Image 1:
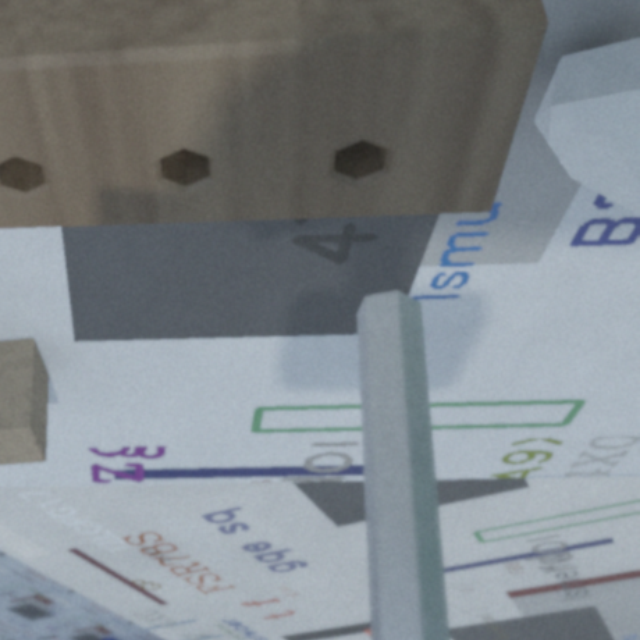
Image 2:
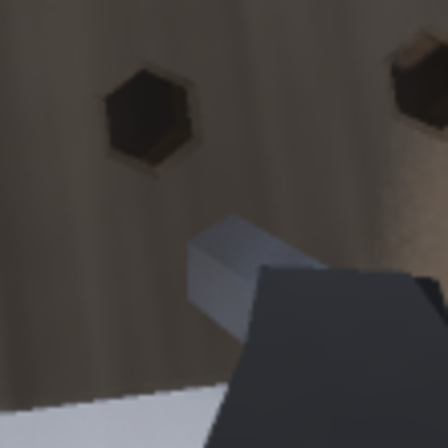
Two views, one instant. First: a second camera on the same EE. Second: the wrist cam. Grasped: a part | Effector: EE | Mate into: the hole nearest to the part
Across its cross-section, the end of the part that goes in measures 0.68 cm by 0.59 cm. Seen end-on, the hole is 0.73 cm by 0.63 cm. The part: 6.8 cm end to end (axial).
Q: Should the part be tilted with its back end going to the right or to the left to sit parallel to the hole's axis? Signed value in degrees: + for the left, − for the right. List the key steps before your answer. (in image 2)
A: Tip at (232, 269)
10 mm back along its center line: (276, 299)
If it were straight, that would be at (270, 305)
The difference has a component of 6.4 px to the right
At about 17.28 px/mm, that's 6.4 / 17.28 = 0.4 mm
Its back end leans asin(0.4 / 10) = 2° that way, so its tip points to the left
So: 2
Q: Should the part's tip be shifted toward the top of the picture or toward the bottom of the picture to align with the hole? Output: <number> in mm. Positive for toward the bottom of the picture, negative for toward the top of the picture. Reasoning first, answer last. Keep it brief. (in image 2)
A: Tip at (232, 269), hole at (150, 118)
Gap along the axis ≈ 26.0 mm
Pushed straight in, it lands at (156, 199)
Its miss has a component of 80.4 px toward the bottom of the picture
Scale that way ≈ 13.82 px/mm
Offset = 80.4 / 13.82 = 5.8 mm
So: -5.8
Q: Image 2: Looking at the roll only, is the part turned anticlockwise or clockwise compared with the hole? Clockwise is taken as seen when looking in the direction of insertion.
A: Clockwise
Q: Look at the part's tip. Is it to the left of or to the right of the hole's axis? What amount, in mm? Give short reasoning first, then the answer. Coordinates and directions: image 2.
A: Tip at (232, 269), hole at (150, 118)
Gap along the axis ≈ 26.0 mm
Pushed straight in, it lands at (156, 199)
Its miss has a component of 4.2 px to the right
Scale that way ≈ 13.18 px/mm
Offset = 4.2 / 13.18 = 0.3 mm
So: 0.3 mm right
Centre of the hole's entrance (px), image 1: (360, 164)
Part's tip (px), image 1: (388, 305)
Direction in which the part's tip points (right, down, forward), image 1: [0.11, -0.84, 0.53]
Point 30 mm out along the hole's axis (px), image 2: (237, 182)
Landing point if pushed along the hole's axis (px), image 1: (367, 131)
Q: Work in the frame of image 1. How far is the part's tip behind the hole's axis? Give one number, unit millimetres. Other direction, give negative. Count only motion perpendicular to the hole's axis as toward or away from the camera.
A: -5.7
